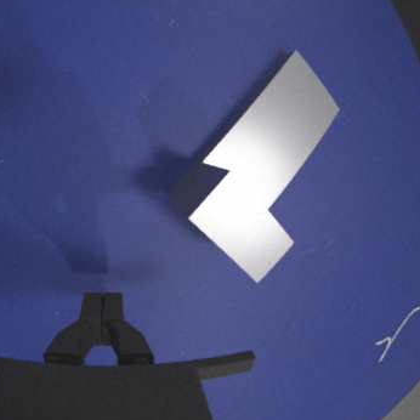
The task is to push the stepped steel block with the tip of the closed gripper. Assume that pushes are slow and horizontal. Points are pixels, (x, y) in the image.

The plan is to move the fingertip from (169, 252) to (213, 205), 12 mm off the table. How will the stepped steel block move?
It slides along with almost no turn.
